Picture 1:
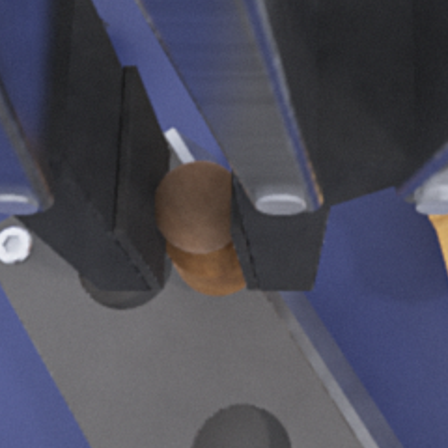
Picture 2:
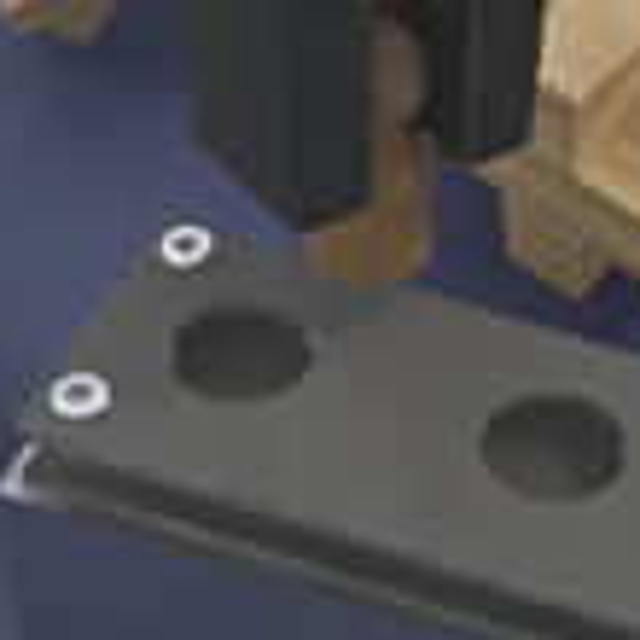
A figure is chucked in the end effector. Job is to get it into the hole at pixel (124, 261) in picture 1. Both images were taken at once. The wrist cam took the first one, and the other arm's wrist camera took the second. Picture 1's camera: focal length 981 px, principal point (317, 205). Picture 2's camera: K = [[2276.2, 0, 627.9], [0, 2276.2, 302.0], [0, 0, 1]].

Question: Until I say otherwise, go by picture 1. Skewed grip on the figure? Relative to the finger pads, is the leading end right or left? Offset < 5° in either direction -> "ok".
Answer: ok

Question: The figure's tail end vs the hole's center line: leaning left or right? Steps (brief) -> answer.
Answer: Leading end at (219, 253)
30 mm back along its center line: (195, 194)
If it were straight, that would be at (185, 205)
The difference has a component of 9.3 px right
At about 7.5 px/mm, that's 9.3 / 7.5 = 1.2 mm
Its tail end leans asin(1.2 / 30) = 2° that way, so its leading end points left
So: right

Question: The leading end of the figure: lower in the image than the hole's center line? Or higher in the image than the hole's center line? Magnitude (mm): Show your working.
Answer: Leading end at (219, 253), hole at (124, 261)
Gap along the axis ≈ 7.1 mm
Pushed straight in, it lands at (225, 262)
Its miss has a component of 2.2 px down in the image
Scale that way ≈ 5.81 px/mm
Offset = 2.2 / 5.81 = 0.4 mm
So: lower, 0.4 mm

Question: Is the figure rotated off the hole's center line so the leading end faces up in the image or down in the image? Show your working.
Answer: Leading end at (219, 253)
30 mm back along its center line: (195, 194)
If it were straight, that would be at (185, 205)
The difference has a component of 11.3 px up in the image
At about 7.29 px/mm, that's 11.3 / 7.29 = 1.6 mm
Its tail end leans asin(1.6 / 30) = 3° that way, so its leading end points down in the image
So: down

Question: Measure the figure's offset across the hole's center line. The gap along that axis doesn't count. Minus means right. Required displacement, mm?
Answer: 17.2 mm

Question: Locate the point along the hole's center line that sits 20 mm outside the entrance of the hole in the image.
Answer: (92, 234)

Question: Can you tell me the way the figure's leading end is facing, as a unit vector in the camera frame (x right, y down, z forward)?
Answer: [0.01, 0.31, 0.95]

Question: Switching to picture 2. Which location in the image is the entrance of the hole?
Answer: (242, 350)

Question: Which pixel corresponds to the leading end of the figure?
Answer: (369, 249)

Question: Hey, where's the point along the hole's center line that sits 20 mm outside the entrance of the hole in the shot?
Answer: (234, 220)

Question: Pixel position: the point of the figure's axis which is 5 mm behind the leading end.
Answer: (369, 215)

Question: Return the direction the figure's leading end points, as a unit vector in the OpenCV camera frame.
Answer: [-0.08, 0.76, 0.65]

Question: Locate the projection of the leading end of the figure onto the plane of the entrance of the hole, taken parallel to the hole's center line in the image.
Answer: (369, 293)
